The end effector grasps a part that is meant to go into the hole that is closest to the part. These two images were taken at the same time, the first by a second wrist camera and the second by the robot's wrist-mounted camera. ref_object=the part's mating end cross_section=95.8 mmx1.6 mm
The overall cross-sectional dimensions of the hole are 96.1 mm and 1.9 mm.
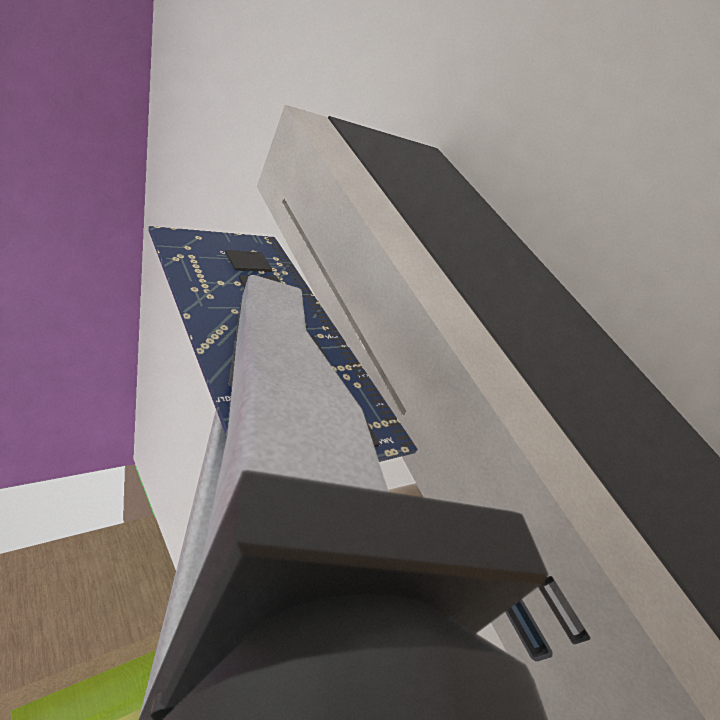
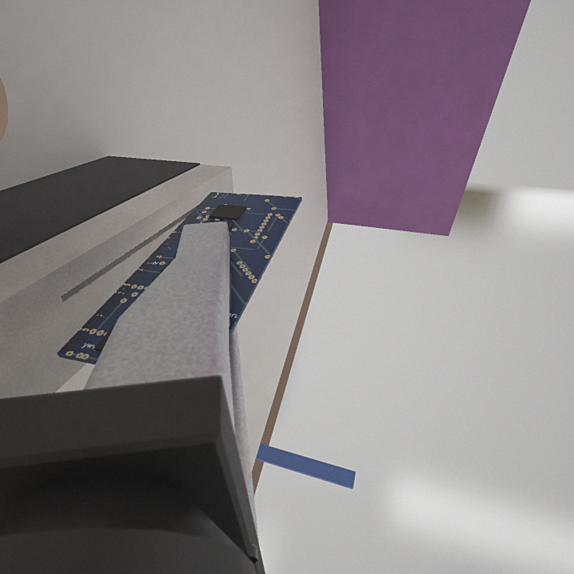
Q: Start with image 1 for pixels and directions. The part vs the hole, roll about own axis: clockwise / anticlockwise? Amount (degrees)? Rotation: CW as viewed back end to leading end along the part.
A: Anticlockwise, 8°

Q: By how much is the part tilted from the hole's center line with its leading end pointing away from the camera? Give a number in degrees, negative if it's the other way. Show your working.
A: Leading end at (331, 323)
30 mm back along its center line: (234, 326)
If it were straight, that would be at (236, 325)
The difference has a component of 1.9 px further from the camera
At about 1.54 px/mm, that's 1.9 / 1.54 = 1.2 mm
Its back end leans asin(1.2 / 30) = 2° that way, so its leading end points nearer to the camera
Answer: -2

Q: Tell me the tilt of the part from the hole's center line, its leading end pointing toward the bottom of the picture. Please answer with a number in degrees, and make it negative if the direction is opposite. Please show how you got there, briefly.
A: Leading end at (331, 323)
30 mm back along its center line: (234, 326)
If it were straight, that would be at (236, 325)
The difference has a component of 0.8 px toward the bottom of the picture
At about 3.84 px/mm, that's 0.8 / 3.84 = 0.2 mm
Its back end leans asin(0.2 / 30) = 0° that way
Answer: 0

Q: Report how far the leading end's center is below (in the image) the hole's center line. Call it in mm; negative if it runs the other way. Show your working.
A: Leading end at (331, 323), hole at (334, 290)
Gap along the axis ≈ 7.9 mm
Pushed straight in, it lands at (352, 323)
Its miss has a component of 32.5 px toward the bottom of the picture
Scale that way ≈ 3.18 px/mm
Offset = 32.5 / 3.18 = 10.2 mm
Answer: +10.2

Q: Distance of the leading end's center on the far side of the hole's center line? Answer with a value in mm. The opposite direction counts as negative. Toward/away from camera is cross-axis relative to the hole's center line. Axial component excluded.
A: -10.1

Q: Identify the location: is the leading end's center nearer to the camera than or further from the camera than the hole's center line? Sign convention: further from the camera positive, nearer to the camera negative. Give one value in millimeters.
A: -10.1
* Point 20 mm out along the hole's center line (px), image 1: (278, 288)
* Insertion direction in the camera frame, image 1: [0.80, -0.06, 0.60]
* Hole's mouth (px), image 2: (158, 234)
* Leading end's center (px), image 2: (154, 252)
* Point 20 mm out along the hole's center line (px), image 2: (204, 240)
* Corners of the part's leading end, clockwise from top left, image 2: (208, 194), (209, 197), (65, 350), (62, 346)
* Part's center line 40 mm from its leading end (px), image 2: (260, 264)
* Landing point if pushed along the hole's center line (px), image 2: (135, 249)

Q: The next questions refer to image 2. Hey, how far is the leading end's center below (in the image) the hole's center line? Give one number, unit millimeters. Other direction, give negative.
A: +7.1
